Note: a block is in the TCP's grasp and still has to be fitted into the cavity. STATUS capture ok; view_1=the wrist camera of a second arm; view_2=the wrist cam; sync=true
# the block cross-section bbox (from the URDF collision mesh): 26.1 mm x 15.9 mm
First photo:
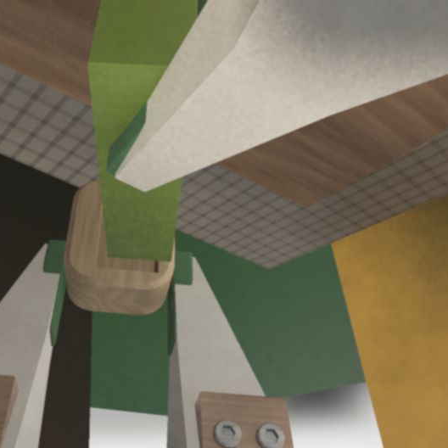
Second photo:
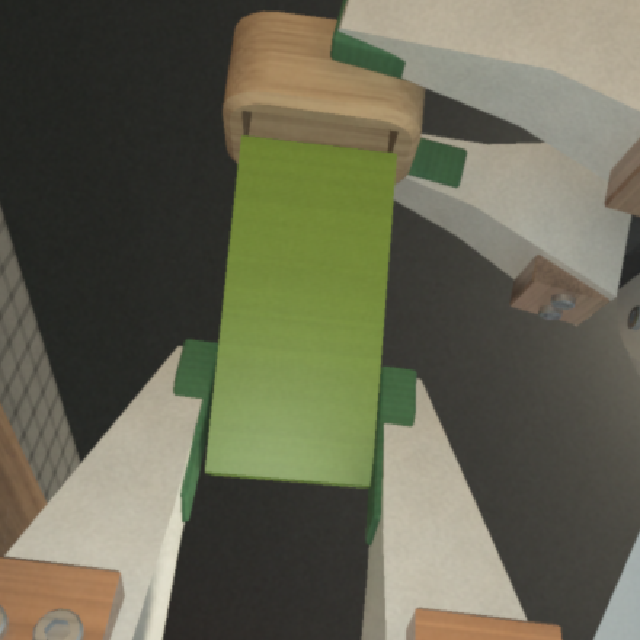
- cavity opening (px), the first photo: (129, 227)
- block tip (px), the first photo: (143, 217)
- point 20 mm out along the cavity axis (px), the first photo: (134, 178)
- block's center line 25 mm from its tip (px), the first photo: (144, 150)
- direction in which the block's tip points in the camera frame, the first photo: [0.01, 0.52, 0.86]
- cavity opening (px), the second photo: (317, 145)
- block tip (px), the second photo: (316, 162)
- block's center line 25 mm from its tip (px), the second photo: (303, 300)
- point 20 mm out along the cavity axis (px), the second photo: (305, 247)
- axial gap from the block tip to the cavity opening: 5.2 mm
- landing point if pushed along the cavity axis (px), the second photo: (319, 136)
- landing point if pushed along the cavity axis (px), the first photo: (141, 228)
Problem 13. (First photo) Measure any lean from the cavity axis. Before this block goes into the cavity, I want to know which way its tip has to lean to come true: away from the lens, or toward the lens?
Toward the lens
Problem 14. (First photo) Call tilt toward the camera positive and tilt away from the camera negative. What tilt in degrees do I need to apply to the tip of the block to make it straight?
+1.7°
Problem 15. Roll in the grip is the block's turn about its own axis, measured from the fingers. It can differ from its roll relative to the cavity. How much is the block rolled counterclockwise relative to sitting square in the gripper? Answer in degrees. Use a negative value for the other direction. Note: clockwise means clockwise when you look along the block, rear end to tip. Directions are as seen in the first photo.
-1.4
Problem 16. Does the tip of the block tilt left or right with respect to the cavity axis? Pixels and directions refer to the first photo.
right
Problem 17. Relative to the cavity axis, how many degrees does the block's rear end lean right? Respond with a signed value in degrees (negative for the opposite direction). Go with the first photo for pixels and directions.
-4.3
